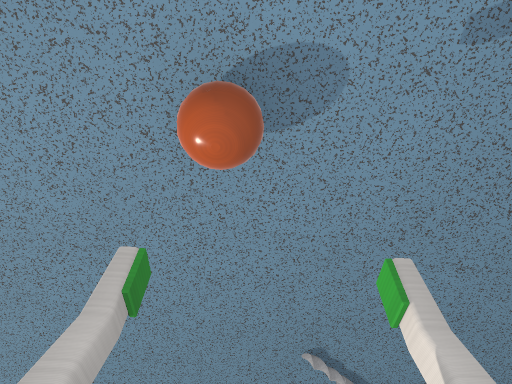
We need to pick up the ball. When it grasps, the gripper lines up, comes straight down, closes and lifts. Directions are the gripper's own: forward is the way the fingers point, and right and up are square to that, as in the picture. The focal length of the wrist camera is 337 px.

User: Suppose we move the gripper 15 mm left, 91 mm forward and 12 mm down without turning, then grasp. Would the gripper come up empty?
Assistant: Yes.

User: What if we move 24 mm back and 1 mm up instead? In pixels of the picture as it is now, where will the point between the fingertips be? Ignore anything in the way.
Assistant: (264, 325)

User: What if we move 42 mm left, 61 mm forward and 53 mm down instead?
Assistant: (188, 245)

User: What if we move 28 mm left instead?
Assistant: (186, 262)

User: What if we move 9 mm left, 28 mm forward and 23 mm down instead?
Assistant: (242, 253)

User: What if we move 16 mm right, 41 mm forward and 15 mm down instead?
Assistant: (296, 223)

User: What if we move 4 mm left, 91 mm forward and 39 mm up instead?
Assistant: (261, 76)

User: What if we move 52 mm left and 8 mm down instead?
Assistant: (123, 274)
